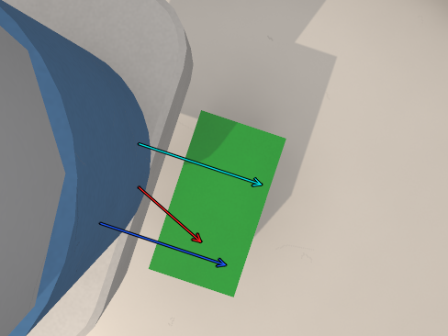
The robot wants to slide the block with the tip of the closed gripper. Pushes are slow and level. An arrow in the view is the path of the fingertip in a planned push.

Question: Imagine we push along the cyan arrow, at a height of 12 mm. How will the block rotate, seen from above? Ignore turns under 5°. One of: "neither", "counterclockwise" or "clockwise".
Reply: clockwise

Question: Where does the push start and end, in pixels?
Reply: From (139, 143) to (260, 184)
